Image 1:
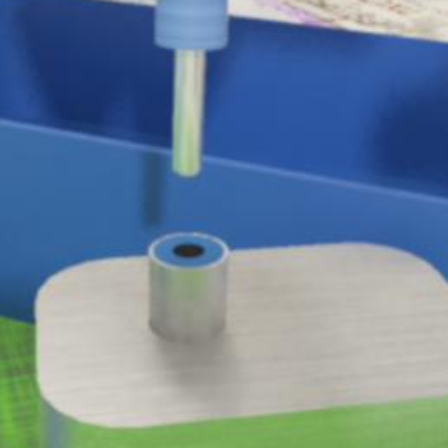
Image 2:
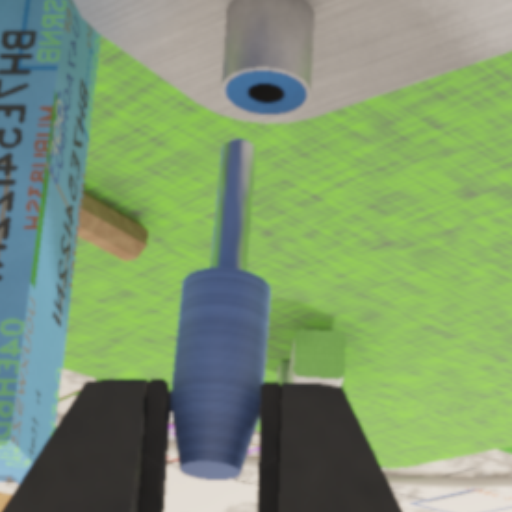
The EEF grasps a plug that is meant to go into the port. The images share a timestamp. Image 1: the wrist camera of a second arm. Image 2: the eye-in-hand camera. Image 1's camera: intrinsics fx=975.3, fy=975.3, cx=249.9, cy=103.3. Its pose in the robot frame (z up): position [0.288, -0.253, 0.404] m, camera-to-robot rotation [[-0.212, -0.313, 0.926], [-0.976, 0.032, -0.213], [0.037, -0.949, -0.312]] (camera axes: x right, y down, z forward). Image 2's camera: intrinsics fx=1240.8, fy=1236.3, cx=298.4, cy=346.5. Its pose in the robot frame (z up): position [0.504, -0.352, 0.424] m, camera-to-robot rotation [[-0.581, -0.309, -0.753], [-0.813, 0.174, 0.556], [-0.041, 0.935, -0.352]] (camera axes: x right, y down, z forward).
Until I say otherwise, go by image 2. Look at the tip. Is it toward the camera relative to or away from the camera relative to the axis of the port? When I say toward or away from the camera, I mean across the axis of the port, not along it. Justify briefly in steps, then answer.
Image 2: tip at (239, 145), port at (266, 93)
Image 1: tip at (187, 172), port at (188, 250)
Let g be the gap along the axis, d the offset away from image 2's camera, and s the offset to the right in image 2
s ≈ -2.7 mm
In image 2 it looks 6.0 mm out along the axis: 0.85 g + 0.53 d + 0.01 s = 6.0
In image 1 it looks 10.5 mm out along the axis: 0.89 g - 0.39 d - 0.23 s = 10.5
Solving: g = 9.4 mm, d = -3.8 mm
=> Toward
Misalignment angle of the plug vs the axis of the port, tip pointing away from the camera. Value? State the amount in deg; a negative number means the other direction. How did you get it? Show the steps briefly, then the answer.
If it were straight, the plug would be seen about 60° from end-on
It's seen about 57° from end-on
Its rear end leans 60 - 57 = 3° toward the camera, so its tip points away from the camera
=> 3
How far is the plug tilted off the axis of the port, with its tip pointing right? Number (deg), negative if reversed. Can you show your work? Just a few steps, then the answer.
Tip at (239, 145)
30 mm back along its center line: (217, 391)
If it were straight, that would be at (222, 397)
The difference has a component of 5.5 px left
At about 9.69 px/mm, that's 5.5 / 9.69 = 0.6 mm
Its rear end leans asin(0.6 / 30) = 1° that way, so its tip points right
=> 1
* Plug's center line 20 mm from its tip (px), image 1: (191, 28)
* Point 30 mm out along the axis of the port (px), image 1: (192, 34)
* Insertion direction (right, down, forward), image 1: [-0.04, 0.95, 0.31]
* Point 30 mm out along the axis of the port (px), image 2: (252, 328)
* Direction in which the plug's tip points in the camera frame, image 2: [0.06, -0.91, 0.41]
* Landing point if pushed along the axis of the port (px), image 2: (244, 73)
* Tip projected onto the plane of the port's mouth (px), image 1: (185, 235)
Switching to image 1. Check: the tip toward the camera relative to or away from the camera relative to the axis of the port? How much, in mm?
Away, 4.6 mm
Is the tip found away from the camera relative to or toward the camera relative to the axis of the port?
Away
